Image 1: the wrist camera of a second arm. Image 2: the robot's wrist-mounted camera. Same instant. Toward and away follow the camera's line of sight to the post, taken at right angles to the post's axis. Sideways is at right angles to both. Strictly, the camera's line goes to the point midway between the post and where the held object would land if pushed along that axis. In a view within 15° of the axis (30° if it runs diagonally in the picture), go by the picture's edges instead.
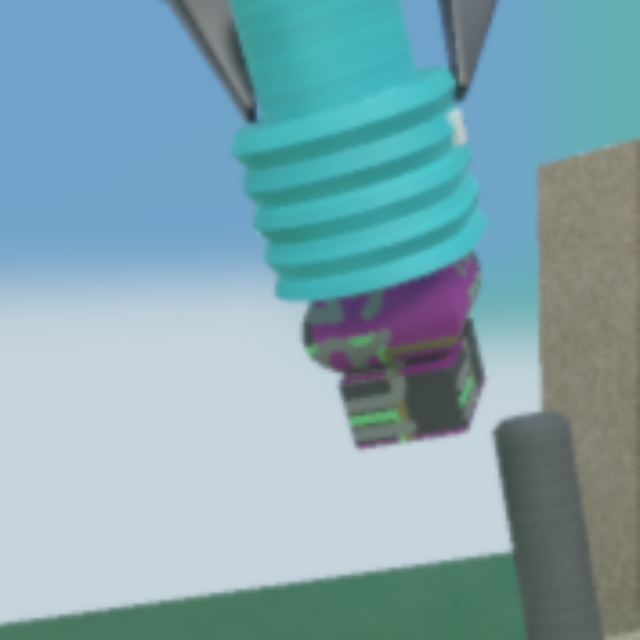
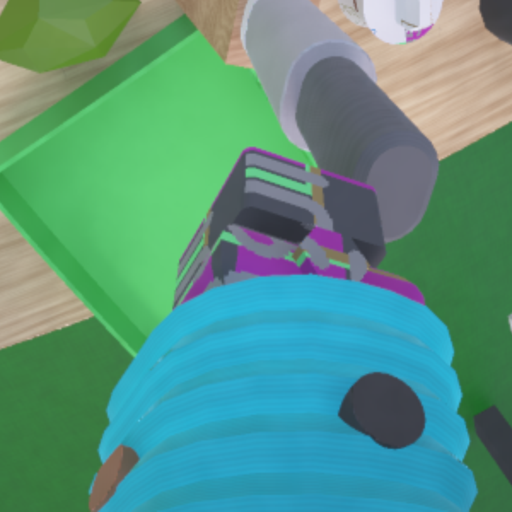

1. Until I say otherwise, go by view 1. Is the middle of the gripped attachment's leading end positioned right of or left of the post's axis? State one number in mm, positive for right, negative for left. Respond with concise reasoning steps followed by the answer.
Leading end at (423, 413), post at (528, 416)
Gap along the axis ≈ 5.0 mm
Pushed straight on, it lands at (427, 437)
Its miss has a component of 103.0 px left
Scale that way ≈ 4.9 px/mm
Offset = 103.0 / 4.9 = 21.0 mm
Answer: -21.0

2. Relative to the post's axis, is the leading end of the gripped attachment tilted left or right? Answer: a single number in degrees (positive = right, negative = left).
4

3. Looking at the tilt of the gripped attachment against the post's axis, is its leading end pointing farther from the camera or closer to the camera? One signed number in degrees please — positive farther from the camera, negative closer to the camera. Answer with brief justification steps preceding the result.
If it were straight, the gripped attachment would be seen about 86° from end-on
It's seen about 70° from end-on
Its back end leans 86 - 70 = 16° closer to the camera, so its leading end points farther from the camera
Answer: 16

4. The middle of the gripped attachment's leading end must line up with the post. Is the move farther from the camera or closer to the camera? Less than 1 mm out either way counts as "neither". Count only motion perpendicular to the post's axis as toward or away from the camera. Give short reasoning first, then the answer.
View 1: leading end at (423, 413), post at (528, 416)
View 2: leading end at (274, 229), post at (395, 193)
Let g be the gap along the axis, d the offset away from view 1's camera, and s the offset to the right in view 1
s ≈ -21.0 mm
In view 1 it looks 4.3 mm out along the axis: 1.0 g + 0.09 d = 4.3
In view 2 it looks -19.4 mm across the axis (right is positive): 0.72 d + 0.69 s = -19.4
Solving: g = 4.9 mm, d = -6.8 mm
Answer: Farther

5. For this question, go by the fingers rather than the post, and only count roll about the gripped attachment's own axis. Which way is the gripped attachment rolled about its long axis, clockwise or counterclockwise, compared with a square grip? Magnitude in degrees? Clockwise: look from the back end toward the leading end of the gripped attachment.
22° clockwise

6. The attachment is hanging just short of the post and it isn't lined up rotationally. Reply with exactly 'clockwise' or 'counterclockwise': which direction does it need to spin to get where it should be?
counterclockwise

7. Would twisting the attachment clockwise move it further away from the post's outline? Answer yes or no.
Yes
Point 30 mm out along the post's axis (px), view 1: (505, 272)
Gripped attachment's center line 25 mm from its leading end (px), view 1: (393, 296)
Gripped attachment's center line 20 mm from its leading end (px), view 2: (274, 324)
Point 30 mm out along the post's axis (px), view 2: (455, 283)
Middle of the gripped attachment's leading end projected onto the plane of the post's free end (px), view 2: (269, 215)
